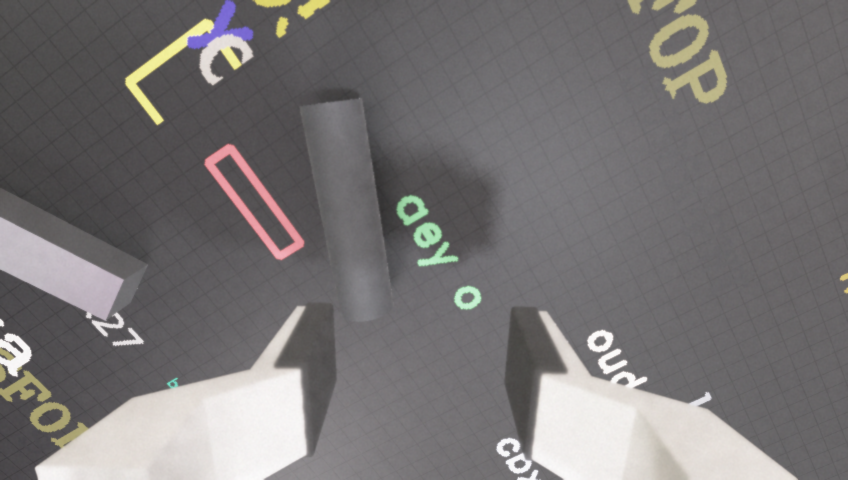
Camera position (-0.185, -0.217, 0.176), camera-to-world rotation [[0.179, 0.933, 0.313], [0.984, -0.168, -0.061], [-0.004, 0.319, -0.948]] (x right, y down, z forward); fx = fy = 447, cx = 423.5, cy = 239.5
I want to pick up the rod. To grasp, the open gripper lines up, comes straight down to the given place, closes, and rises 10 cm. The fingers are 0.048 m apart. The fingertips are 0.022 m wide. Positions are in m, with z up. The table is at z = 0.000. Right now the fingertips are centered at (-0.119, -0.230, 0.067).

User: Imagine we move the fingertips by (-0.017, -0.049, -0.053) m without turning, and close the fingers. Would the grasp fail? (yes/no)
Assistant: yes
